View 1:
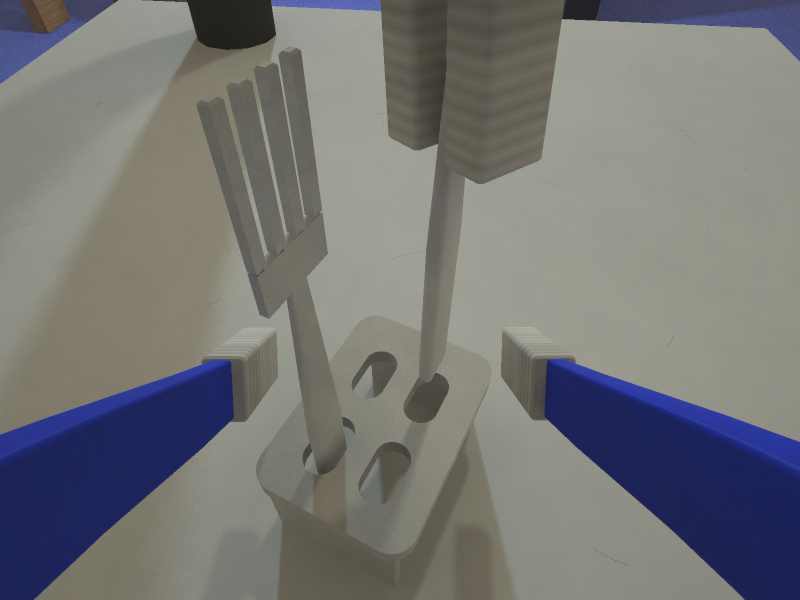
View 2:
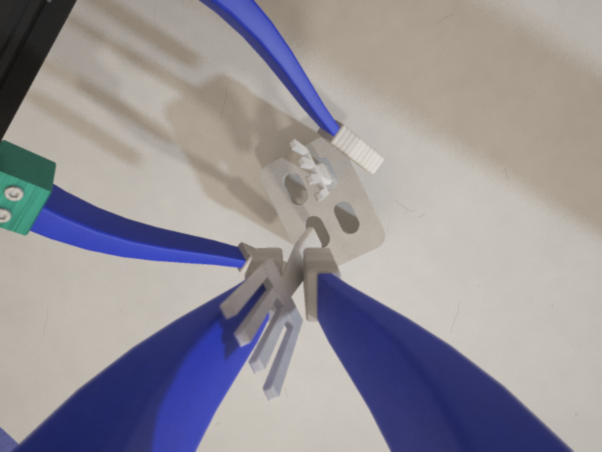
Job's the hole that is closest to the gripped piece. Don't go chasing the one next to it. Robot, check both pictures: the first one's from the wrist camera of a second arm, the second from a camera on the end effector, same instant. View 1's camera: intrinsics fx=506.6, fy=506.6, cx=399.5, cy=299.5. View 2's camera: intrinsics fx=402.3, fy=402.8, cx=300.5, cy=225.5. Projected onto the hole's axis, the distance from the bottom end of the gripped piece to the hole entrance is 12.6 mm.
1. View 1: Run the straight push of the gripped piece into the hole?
Yes. It's lined up and straight, so push it straight in.
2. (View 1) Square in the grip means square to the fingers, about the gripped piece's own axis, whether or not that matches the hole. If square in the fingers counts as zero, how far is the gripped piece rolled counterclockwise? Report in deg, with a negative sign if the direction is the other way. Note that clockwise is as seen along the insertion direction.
+27
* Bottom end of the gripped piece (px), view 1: (431, 371)
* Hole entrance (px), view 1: (426, 396)
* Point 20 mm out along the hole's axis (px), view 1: (430, 356)
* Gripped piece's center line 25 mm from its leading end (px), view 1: (436, 312)
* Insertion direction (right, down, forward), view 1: [-0.01, 0.67, 0.74]
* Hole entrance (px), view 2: (317, 232)
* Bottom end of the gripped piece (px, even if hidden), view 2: (314, 236)
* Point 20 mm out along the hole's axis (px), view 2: (314, 237)
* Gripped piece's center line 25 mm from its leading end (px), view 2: (310, 244)
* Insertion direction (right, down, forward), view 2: [0.11, -0.12, 0.99]
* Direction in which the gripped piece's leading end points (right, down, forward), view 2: [0.12, -0.12, 0.99]
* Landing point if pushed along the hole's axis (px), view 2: (316, 233)
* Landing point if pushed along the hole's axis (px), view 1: (428, 396)
